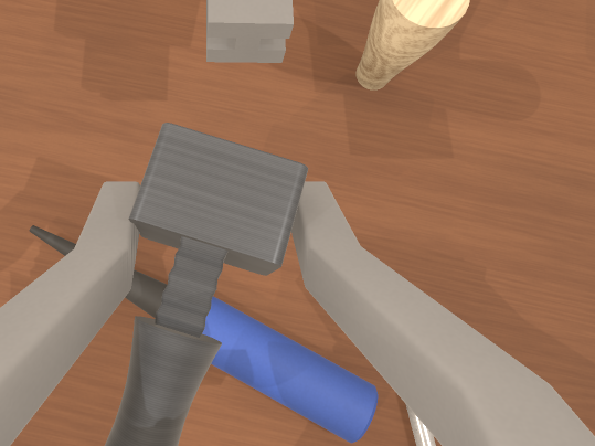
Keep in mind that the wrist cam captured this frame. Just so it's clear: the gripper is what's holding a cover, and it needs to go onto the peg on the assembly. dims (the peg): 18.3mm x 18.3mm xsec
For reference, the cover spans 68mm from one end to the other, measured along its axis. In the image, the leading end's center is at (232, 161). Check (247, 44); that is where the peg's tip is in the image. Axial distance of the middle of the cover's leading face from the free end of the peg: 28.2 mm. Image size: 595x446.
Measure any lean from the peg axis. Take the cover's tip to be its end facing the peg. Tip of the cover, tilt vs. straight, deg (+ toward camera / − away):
2°
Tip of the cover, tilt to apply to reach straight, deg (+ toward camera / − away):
-2°
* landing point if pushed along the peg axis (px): (230, 42)
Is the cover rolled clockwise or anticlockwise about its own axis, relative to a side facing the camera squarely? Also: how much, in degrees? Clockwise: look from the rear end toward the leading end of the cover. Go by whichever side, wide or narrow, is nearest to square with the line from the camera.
anticlockwise, 1°
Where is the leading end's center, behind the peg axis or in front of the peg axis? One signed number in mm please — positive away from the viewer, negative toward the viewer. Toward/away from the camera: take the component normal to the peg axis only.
-1
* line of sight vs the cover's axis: 75°
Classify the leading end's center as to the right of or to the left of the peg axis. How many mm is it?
left, 4 mm
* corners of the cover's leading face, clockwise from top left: (162, 119), (310, 165), (288, 195), (169, 158)
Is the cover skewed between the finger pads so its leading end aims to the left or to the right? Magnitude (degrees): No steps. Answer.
right, 18°
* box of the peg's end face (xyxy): [206, 22, 292, 62]
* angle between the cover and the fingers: 50°
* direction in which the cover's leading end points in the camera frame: [0.29, -0.91, 0.29]
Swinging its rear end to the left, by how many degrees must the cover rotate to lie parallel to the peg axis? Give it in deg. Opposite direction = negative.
-18
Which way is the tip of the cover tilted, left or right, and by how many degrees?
Right, 18 degrees
